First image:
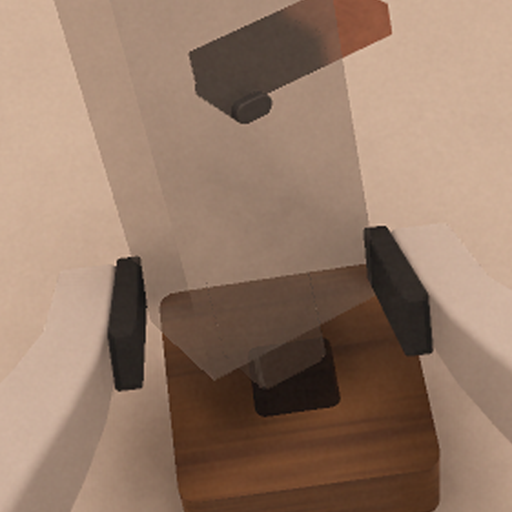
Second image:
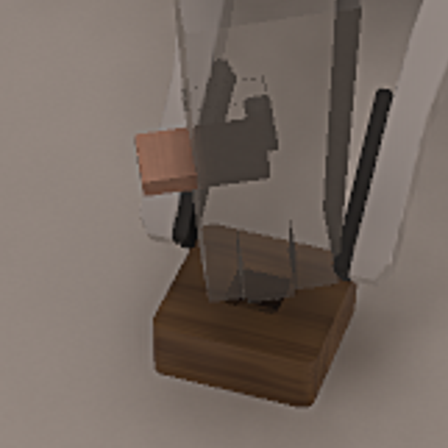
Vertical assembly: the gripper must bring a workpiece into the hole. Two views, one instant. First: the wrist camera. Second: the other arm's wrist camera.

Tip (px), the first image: (275, 359)
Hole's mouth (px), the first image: (293, 376)
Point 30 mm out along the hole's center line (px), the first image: (260, 120)
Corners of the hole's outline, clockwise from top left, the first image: (246, 348), (329, 336), (341, 405), (256, 418)
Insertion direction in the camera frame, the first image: [0.14, 0.57, 0.81]
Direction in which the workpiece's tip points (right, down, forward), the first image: [0.23, 0.79, 0.57]
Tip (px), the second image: (266, 279)
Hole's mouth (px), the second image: (257, 290)
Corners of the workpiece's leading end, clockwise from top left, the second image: (239, 262), (286, 255), (293, 296), (247, 303)
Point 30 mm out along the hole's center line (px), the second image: (264, 62)
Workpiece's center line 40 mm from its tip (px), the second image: (264, 49)
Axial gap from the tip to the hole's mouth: 2 mm
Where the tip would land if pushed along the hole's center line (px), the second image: (266, 294)
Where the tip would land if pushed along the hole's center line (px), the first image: (278, 375)
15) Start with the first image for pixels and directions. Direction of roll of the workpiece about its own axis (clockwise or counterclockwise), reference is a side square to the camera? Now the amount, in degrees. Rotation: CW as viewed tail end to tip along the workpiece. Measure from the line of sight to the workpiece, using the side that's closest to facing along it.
Counterclockwise, 24°
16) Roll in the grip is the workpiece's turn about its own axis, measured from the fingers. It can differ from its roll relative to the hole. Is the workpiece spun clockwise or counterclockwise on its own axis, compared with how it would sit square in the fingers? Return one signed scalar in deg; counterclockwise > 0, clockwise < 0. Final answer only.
+26
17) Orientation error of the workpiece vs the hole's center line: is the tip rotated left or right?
Right
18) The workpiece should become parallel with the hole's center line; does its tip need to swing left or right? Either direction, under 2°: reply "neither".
Left
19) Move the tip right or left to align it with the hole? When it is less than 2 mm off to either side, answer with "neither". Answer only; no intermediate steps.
neither
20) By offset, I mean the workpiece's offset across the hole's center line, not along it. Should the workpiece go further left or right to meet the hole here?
right
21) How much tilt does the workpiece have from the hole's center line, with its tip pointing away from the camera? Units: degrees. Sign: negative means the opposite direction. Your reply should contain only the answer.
-18
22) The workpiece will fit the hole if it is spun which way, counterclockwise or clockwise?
clockwise
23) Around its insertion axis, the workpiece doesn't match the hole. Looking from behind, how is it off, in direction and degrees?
Counter-clockwise by 27°
